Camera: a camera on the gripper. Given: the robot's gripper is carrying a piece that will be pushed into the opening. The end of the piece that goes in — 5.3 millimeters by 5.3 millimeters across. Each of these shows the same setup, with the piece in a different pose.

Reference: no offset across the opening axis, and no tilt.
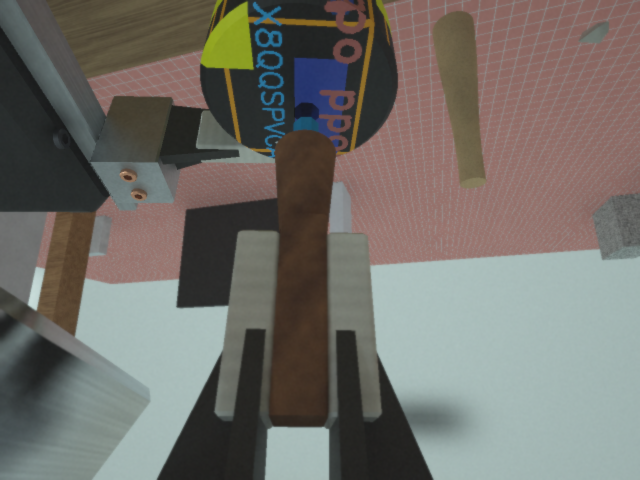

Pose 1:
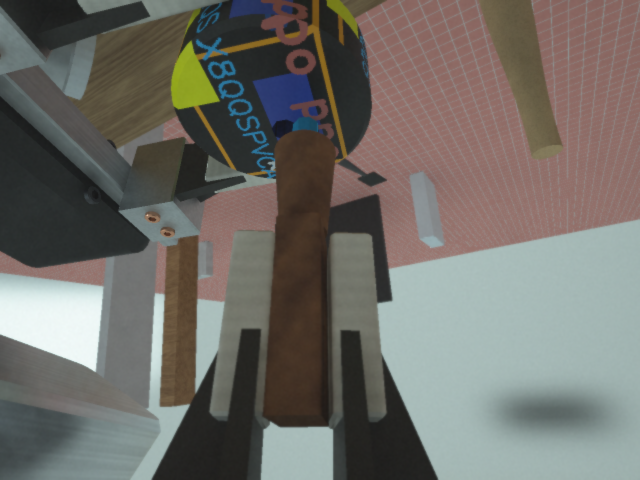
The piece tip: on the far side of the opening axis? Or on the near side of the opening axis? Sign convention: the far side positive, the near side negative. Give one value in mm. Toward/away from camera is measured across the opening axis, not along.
-1.6

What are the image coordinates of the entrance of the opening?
(285, 130)
